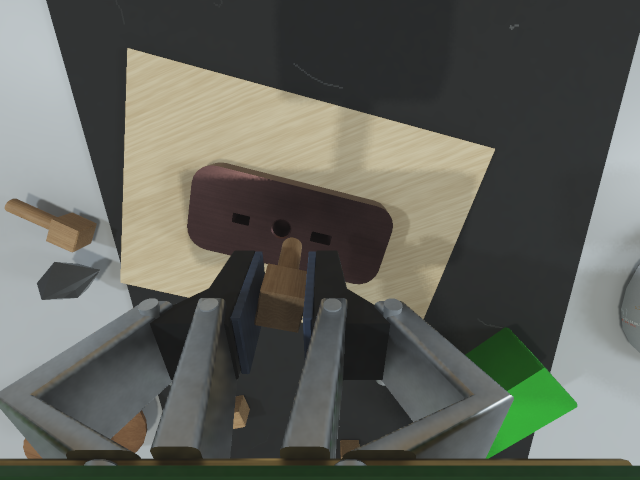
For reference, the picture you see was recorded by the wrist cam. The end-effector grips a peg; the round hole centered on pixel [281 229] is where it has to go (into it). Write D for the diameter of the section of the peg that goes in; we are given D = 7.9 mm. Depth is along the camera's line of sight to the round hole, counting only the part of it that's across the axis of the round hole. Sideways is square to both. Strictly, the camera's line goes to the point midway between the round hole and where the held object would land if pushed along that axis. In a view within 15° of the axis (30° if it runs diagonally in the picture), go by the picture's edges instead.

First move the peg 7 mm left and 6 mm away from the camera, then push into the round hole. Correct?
Not yet. Tilt the peg's tail end 4° left and 9° toward the camera, pivoting on its leading end. Then make that move, and slide it straight in.
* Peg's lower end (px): (292, 246)
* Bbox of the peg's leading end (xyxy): [282, 237, 301, 254]
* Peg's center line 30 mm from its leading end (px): (283, 293)
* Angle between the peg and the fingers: 0°
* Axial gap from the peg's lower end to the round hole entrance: 32 mm
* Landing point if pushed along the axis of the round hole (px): (299, 222)
